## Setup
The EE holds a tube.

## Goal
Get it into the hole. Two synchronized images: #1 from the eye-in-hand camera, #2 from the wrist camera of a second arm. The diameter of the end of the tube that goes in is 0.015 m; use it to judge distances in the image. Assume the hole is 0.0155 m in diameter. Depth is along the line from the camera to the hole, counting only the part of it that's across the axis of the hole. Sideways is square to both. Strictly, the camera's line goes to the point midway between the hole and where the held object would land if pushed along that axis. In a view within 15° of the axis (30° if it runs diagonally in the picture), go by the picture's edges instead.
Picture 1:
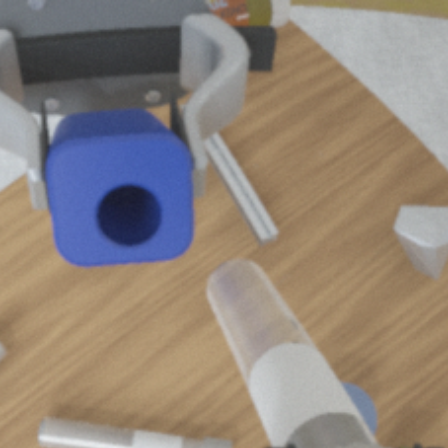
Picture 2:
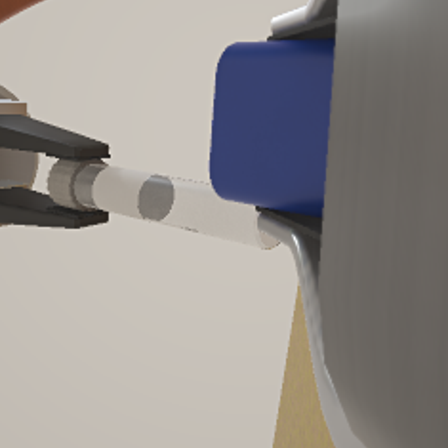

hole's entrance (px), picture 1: [129, 216]
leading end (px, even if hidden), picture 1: [236, 286]
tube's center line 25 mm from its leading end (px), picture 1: [262, 331]
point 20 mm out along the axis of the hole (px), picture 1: [137, 241]
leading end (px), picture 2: [274, 221]
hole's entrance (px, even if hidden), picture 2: [264, 130]
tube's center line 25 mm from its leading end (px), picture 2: [205, 207]
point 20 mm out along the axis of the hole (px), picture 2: [202, 125]
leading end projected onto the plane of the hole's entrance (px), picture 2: [298, 226]
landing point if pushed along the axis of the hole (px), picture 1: [230, 275]
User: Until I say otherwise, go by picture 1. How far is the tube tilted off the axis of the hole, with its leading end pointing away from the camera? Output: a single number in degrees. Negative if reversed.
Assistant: 0
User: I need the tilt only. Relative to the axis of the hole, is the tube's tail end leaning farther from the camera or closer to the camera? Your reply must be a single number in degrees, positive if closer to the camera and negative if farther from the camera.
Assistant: 0
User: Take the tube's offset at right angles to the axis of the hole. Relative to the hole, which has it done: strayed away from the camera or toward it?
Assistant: away
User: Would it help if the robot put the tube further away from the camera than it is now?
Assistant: No
